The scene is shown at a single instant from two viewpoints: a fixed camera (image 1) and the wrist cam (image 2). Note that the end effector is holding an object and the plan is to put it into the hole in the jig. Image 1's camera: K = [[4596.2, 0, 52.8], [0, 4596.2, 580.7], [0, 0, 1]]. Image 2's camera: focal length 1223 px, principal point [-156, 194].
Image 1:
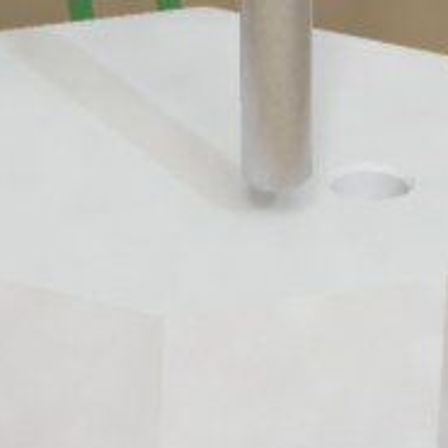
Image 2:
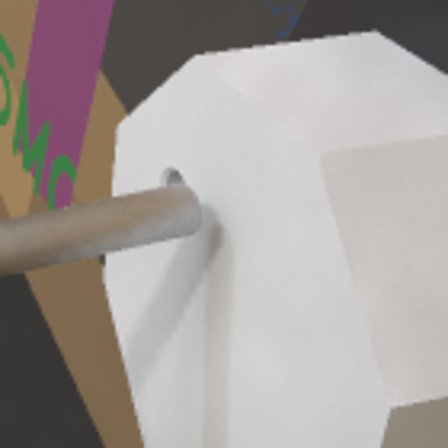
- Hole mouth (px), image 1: [370, 181]
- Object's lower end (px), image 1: [276, 180]
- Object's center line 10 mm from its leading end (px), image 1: [276, 85]
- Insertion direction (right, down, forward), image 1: [-0.01, 0.87, 0.50]
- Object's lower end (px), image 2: [190, 207]
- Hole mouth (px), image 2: [174, 198]
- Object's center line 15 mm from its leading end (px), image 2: [85, 230]
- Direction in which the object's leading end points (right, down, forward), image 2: [0.96, -0.19, 0.19]
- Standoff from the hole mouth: 4.6 mm
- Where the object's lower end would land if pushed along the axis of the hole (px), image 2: [222, 202]
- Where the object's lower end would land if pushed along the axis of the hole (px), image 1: [275, 223]
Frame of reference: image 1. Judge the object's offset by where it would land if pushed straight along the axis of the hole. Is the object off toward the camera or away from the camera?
toward the camera
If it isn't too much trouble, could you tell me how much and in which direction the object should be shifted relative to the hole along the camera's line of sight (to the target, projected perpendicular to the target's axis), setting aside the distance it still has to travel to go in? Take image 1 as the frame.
10.5 mm away from the camera
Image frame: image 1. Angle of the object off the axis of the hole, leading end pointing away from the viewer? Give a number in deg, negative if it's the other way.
-2
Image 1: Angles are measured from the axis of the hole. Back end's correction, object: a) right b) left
a
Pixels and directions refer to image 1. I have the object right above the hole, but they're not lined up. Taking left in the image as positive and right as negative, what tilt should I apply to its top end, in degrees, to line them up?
-2°
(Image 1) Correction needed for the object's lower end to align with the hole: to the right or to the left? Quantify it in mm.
9.2 mm right
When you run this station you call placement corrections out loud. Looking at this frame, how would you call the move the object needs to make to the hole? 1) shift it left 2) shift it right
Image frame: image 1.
2
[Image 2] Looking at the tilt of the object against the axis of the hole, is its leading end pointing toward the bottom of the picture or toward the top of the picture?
Up
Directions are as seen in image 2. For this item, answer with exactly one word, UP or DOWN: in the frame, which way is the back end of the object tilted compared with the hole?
DOWN
